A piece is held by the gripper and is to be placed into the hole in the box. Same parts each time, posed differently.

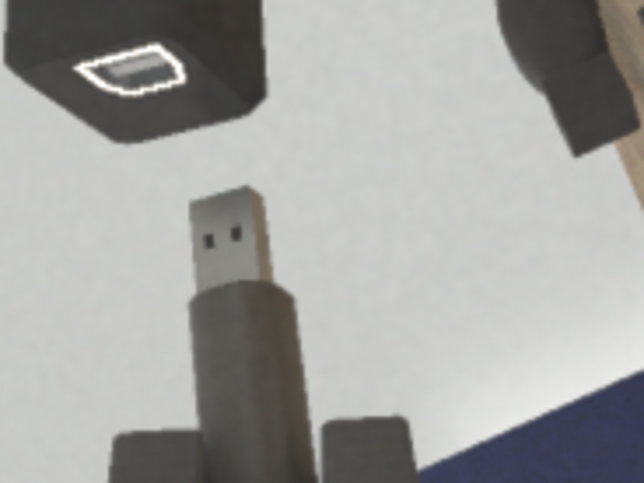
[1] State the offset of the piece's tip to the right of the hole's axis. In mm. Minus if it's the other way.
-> 10.4
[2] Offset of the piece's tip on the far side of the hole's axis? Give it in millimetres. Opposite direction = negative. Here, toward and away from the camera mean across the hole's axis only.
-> 21.2
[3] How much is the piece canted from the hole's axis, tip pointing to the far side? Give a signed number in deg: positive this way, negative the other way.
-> 1
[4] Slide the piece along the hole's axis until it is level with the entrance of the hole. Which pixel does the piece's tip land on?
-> [228, 145]

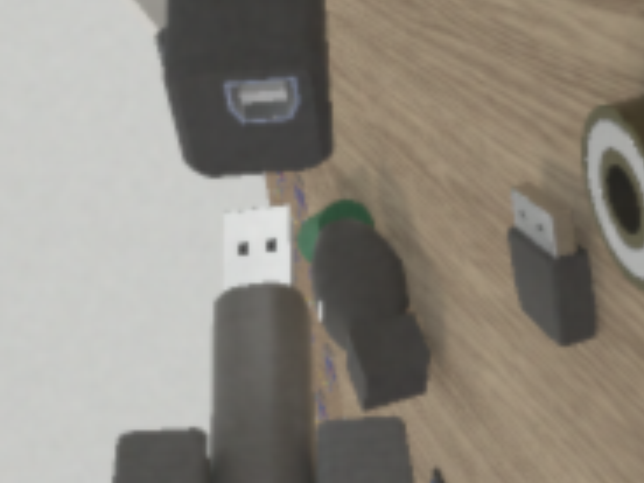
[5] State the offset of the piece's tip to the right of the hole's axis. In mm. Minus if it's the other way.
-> -0.4
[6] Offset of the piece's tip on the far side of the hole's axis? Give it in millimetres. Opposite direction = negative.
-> -3.4
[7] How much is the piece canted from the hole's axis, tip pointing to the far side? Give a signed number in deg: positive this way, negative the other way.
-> 0
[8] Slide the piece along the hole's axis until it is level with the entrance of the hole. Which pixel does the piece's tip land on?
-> [260, 85]

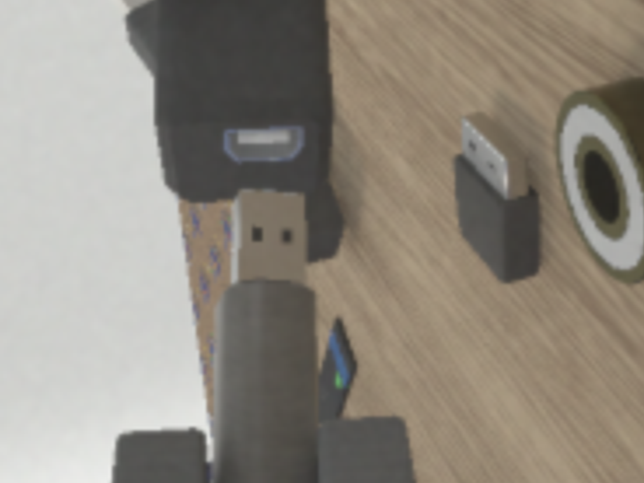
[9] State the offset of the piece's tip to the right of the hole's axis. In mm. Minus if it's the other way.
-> 0.1
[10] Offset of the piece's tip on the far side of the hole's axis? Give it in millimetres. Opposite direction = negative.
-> -1.5
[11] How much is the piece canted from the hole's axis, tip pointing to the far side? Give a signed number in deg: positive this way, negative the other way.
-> 1
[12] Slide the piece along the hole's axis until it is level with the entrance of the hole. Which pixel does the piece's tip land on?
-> [264, 139]

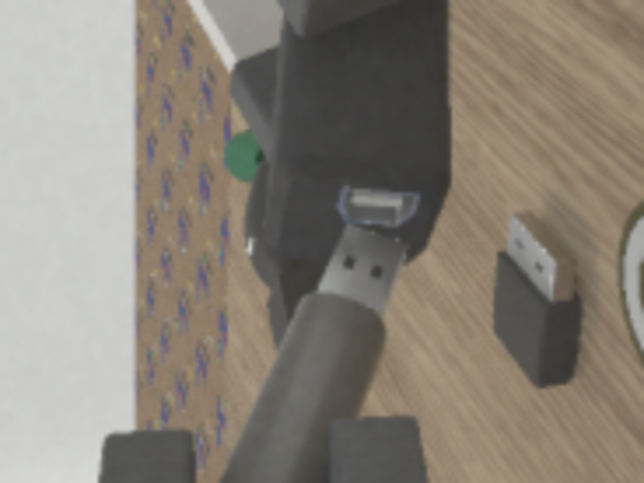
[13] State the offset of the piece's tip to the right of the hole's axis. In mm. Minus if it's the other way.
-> -0.1
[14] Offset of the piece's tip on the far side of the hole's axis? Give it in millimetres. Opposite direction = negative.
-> 2.5
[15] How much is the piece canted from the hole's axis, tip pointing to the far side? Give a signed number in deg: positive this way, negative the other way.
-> 13
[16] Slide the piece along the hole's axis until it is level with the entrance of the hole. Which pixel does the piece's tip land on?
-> [376, 216]

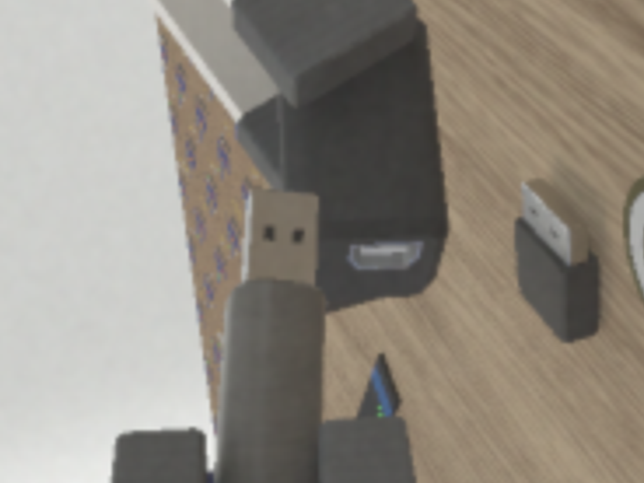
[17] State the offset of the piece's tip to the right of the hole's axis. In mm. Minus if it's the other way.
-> -13.1
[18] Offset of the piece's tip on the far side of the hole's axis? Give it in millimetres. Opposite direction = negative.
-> -24.9
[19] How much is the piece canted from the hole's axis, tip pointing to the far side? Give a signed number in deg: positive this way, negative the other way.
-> 0
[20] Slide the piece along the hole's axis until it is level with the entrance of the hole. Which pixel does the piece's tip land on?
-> [279, 188]

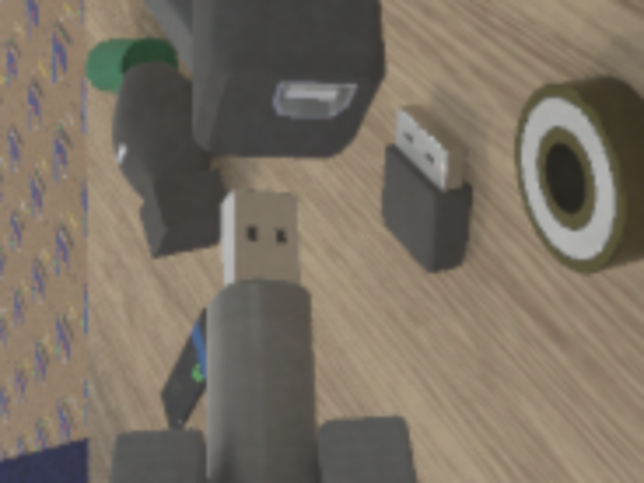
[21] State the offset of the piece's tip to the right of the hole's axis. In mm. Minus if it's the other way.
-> -7.6
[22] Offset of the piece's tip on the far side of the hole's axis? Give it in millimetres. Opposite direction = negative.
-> 0.0
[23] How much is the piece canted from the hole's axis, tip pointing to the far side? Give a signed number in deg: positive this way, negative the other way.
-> 0
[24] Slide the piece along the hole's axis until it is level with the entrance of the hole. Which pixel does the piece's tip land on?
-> [252, 103]
